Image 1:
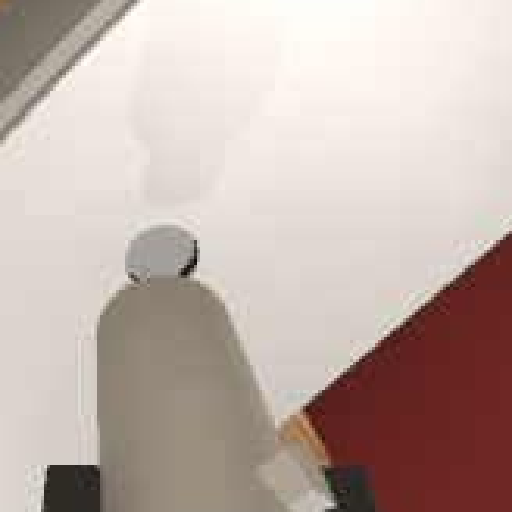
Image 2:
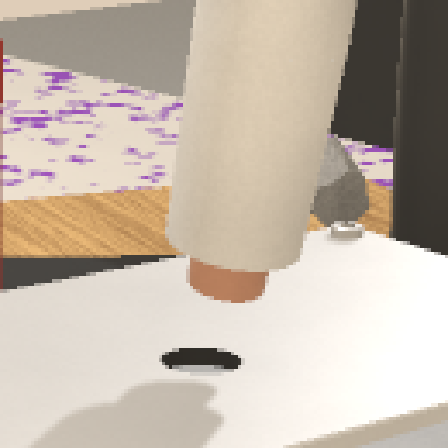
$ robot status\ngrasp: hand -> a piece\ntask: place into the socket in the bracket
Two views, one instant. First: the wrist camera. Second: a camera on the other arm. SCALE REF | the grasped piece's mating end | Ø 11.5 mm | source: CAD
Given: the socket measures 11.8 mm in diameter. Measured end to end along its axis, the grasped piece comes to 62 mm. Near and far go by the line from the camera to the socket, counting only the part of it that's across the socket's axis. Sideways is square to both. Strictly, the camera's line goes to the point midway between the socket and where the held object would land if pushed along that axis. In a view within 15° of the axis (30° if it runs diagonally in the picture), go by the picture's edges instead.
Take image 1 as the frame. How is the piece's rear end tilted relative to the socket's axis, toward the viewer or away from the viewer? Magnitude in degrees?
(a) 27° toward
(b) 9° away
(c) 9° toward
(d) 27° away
c

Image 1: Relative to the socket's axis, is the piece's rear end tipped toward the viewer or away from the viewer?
toward

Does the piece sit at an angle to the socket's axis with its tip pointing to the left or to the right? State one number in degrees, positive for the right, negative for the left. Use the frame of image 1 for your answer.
5

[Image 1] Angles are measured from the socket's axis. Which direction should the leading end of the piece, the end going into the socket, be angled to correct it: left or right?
left

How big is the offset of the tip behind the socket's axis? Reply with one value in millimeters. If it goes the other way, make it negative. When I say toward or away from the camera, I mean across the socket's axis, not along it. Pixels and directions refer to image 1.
2.5

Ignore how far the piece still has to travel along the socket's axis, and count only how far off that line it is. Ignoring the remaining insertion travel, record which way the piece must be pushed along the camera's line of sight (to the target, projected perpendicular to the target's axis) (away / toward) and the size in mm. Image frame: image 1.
Toward, 2.5 mm
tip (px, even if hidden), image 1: (159, 314)
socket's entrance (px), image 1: (162, 257)
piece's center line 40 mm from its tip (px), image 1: (191, 469)
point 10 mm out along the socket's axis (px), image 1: (177, 290)
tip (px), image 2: (225, 285)
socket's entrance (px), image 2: (201, 360)
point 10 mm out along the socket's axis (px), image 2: (203, 294)
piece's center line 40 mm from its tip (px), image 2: (272, 22)
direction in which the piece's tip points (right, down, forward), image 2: [-0.15, 0.91, 0.39]
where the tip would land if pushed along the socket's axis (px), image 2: (223, 353)
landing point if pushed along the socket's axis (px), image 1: (144, 280)

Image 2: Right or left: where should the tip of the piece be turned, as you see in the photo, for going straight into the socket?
right

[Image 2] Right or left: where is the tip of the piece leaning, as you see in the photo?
left
